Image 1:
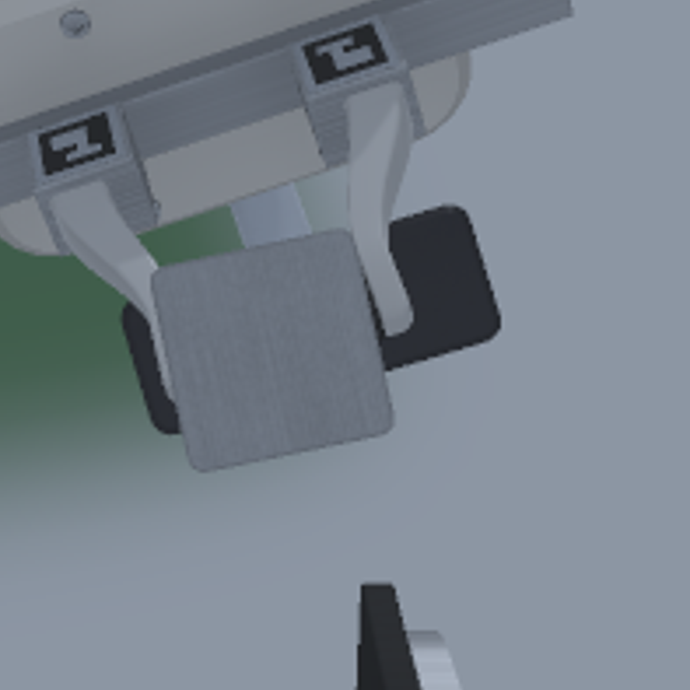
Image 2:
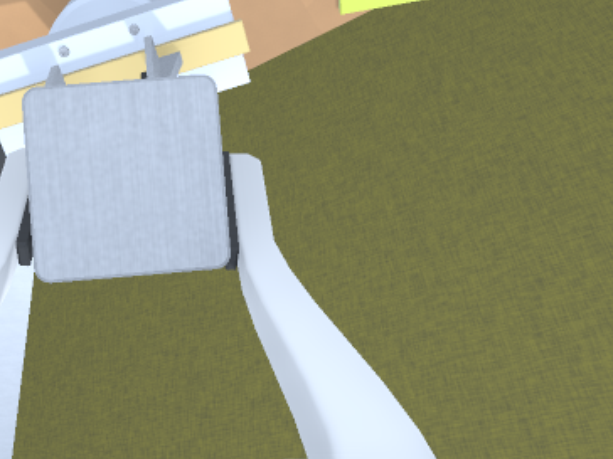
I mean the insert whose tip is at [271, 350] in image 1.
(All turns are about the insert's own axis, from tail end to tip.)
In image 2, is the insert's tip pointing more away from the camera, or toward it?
Away
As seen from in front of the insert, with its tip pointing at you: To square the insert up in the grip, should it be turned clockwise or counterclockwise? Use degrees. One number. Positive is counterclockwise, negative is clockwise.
6
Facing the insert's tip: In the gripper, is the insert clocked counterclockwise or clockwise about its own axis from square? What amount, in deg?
6° clockwise
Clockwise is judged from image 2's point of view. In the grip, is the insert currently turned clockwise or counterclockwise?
Counterclockwise
